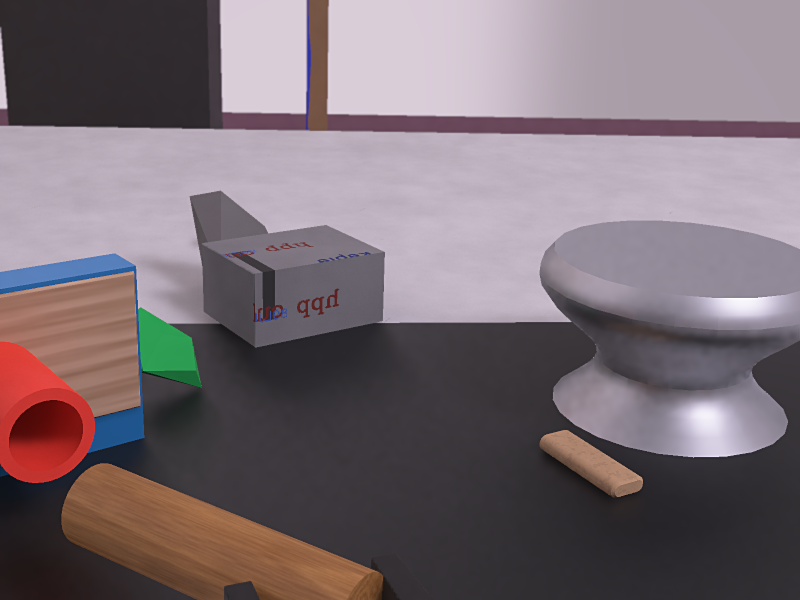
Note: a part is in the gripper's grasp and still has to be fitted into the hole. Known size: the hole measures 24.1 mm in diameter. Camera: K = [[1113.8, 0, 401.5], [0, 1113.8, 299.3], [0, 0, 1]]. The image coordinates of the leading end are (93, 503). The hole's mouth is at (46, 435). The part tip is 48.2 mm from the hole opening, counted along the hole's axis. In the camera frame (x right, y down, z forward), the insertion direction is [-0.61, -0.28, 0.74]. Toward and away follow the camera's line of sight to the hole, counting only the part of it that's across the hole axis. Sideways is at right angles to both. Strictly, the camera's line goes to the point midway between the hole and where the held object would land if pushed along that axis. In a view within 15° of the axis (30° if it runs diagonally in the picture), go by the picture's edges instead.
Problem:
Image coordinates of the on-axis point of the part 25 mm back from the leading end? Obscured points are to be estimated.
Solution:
(160, 532)
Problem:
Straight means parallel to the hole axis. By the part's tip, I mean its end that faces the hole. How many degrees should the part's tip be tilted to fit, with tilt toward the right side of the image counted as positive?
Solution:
17°
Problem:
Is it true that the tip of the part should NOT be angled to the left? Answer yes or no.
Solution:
yes
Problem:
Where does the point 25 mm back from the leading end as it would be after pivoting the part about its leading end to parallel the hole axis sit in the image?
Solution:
(131, 542)
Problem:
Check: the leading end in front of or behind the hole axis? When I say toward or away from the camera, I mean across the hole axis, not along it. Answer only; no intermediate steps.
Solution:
in front
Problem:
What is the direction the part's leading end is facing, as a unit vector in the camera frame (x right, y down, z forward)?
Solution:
[-0.86, -0.23, 0.46]
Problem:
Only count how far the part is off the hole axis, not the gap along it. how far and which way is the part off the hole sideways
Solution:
4.2 mm left
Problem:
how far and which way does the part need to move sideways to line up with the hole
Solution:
4.2 mm right
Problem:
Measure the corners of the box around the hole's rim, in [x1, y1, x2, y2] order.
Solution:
[8, 400, 83, 470]
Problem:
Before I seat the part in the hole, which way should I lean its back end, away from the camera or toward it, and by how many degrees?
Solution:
Toward the camera, by 14 degrees.
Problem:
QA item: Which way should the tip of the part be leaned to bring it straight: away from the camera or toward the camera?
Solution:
The tip should be leaned 14° away from the camera.
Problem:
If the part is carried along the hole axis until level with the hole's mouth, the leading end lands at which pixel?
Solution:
(31, 440)
